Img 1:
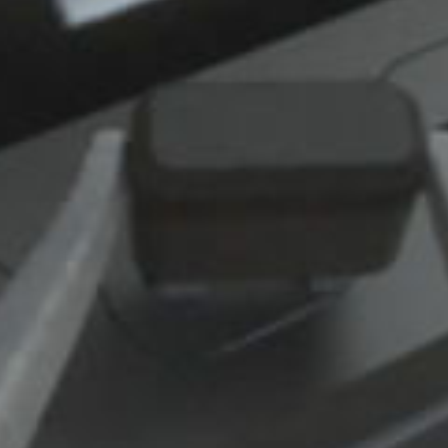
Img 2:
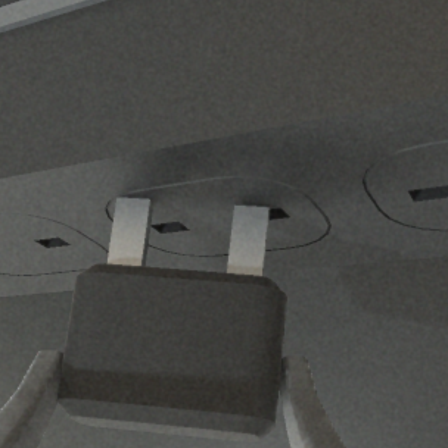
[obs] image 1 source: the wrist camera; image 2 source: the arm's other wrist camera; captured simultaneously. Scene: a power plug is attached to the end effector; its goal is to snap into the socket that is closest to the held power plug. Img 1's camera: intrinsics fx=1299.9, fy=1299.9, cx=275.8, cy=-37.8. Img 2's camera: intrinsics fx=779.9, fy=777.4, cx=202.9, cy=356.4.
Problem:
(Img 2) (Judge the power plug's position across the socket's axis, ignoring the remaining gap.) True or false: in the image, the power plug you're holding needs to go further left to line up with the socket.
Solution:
False
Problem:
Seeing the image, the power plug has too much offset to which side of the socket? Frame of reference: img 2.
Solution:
The left
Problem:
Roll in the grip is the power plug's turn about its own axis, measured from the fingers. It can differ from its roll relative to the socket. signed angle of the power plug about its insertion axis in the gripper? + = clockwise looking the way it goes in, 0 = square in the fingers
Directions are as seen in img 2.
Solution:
-5°
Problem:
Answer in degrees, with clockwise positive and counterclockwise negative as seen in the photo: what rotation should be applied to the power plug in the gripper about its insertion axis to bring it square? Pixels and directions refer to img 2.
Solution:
+5°
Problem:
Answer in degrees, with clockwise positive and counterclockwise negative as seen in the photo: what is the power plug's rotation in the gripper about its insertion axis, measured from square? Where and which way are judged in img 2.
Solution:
-5°
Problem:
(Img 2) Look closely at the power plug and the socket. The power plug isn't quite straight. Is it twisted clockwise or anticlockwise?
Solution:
clockwise
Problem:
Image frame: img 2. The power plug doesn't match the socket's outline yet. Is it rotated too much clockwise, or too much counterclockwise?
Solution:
It's rotated too much clockwise.
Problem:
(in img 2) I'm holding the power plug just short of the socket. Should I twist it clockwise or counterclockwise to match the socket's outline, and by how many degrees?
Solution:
Counterclockwise, 23 degrees.
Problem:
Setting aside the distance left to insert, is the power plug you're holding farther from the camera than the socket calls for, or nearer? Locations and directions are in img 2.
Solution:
Nearer
